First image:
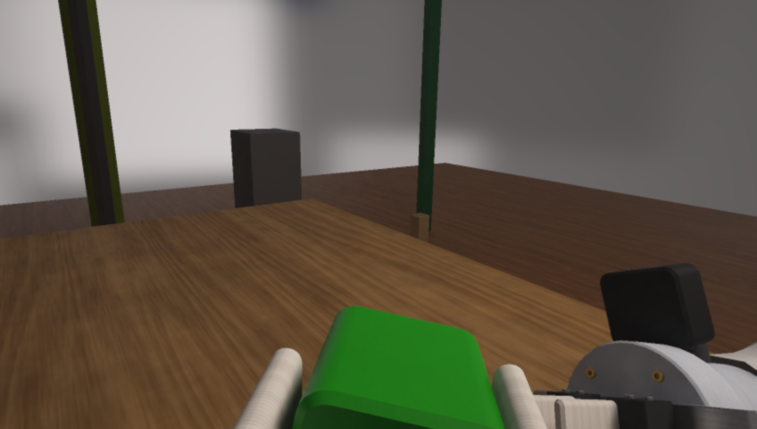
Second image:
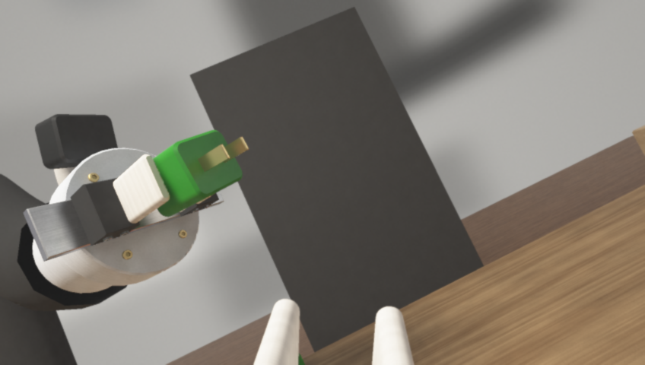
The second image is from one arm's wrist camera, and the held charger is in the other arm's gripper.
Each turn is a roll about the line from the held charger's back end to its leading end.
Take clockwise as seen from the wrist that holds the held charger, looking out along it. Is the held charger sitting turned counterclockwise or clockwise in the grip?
Clockwise
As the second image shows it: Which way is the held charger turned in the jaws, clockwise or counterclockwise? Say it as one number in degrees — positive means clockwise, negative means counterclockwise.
-9
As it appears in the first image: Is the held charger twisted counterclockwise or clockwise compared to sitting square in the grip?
Clockwise
